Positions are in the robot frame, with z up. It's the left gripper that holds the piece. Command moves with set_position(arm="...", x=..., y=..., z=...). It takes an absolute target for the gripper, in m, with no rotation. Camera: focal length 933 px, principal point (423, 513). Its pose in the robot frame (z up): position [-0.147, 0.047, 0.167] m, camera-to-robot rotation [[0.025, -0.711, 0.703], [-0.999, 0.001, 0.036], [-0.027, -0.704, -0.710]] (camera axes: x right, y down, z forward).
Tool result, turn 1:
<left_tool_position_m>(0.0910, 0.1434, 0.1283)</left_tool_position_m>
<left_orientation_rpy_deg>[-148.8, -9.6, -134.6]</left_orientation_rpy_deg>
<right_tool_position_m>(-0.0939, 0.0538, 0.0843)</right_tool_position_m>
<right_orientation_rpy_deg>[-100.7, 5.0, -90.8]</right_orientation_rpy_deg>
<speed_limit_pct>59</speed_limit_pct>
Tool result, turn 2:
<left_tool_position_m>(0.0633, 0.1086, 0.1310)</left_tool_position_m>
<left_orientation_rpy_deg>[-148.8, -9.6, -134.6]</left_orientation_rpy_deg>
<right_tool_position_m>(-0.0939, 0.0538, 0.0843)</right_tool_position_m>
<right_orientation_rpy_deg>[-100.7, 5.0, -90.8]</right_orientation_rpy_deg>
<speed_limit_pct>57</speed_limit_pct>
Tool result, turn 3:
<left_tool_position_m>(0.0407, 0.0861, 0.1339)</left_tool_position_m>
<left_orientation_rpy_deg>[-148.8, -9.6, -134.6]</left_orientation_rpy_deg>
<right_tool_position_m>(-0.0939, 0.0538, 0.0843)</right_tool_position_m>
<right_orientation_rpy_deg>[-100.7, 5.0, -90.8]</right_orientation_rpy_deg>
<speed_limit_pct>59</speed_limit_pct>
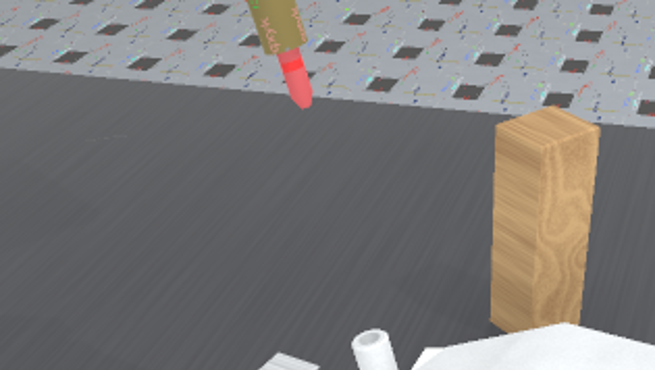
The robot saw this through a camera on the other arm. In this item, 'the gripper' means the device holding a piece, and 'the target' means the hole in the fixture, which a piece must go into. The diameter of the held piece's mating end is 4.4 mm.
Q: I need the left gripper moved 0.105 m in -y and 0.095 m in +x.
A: set_position(arm="left", x=0.1357, y=-0.0189, z=0.1339)
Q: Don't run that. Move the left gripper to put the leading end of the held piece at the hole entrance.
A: set_position(arm="left", x=0.0313, y=0.0764, z=0.0865)
